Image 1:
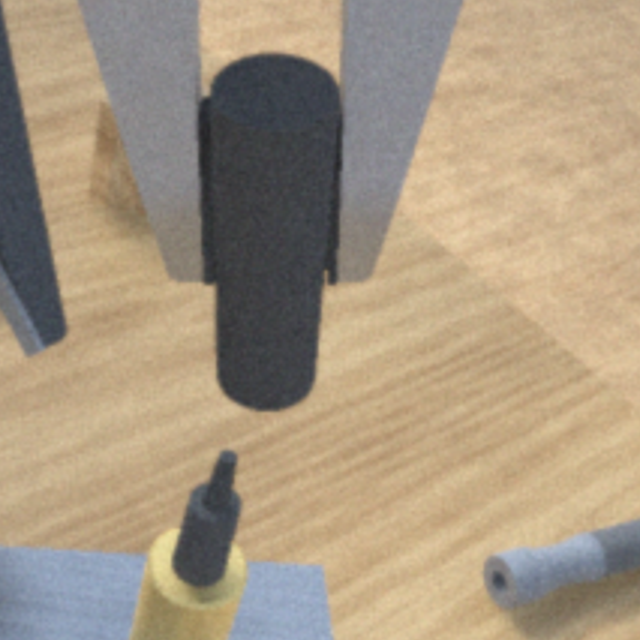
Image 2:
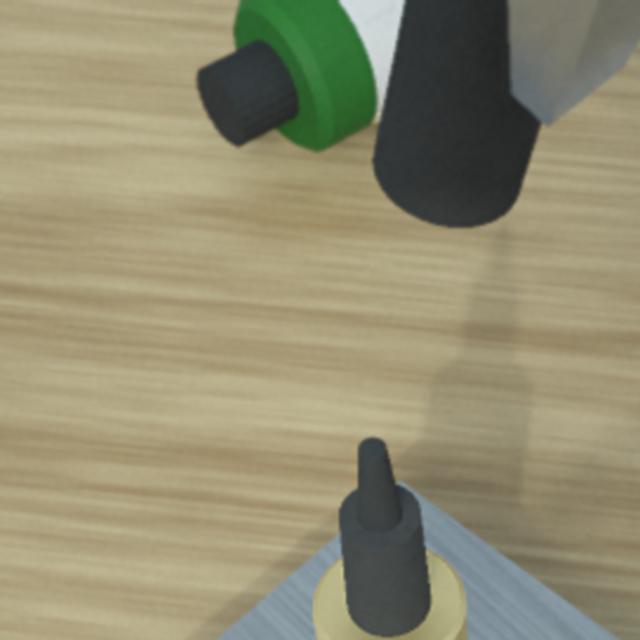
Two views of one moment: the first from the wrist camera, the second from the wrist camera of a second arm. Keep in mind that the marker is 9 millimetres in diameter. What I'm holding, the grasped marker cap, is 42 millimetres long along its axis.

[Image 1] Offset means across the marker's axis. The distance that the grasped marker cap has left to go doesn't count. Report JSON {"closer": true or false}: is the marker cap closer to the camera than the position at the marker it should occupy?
{"closer": true}
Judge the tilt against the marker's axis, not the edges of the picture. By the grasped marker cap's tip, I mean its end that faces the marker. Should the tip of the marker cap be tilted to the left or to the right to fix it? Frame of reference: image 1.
The tip should be tilted to the left.
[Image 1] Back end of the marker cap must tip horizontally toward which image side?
Right
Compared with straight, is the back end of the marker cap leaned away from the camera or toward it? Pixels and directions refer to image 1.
Toward the camera
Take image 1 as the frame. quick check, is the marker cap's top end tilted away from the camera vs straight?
no
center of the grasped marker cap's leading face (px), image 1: (266, 374)
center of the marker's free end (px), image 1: (228, 456)
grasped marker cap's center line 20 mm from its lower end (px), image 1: (269, 255)
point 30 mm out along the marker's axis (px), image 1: (272, 298)
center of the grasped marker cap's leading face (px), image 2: (446, 173)
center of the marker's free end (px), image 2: (372, 448)
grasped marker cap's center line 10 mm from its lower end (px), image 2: (471, 78)
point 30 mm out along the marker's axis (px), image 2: (345, 201)
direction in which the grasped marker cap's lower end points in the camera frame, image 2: [-0.20, 0.50, 0.84]
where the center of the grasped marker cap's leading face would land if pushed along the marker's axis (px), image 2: (455, 389)
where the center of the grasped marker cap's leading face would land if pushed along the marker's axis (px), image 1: (226, 511)
